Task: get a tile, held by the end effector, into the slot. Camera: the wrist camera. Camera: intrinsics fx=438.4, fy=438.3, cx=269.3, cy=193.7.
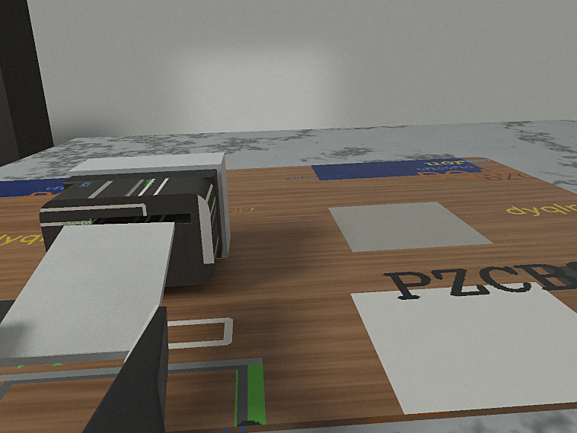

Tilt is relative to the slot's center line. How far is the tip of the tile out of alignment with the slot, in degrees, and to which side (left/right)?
4 degrees, left
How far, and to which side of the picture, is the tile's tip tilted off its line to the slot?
4° to the left
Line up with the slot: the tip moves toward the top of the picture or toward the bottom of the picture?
down
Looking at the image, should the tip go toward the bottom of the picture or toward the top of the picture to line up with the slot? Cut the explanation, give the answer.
down
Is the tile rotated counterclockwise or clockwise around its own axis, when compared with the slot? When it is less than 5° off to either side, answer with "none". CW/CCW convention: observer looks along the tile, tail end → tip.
none
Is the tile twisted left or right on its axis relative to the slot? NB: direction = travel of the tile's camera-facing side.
right
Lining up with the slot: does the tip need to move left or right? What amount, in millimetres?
3.0 mm right
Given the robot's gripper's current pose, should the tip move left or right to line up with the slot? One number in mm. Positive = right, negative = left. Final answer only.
3.0
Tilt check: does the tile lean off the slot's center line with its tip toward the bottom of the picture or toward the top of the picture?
up
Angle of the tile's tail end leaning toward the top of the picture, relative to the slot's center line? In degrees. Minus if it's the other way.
-8
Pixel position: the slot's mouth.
(141, 220)
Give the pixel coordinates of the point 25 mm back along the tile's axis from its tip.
(106, 260)
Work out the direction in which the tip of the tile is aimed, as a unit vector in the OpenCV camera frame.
[-0.11, -0.42, 0.90]
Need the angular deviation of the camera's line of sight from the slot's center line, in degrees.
24
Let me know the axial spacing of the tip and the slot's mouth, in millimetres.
21.7
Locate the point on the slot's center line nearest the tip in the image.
(129, 238)
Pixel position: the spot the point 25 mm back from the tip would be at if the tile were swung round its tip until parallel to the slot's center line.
(100, 252)
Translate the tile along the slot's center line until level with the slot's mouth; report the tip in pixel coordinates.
(134, 209)
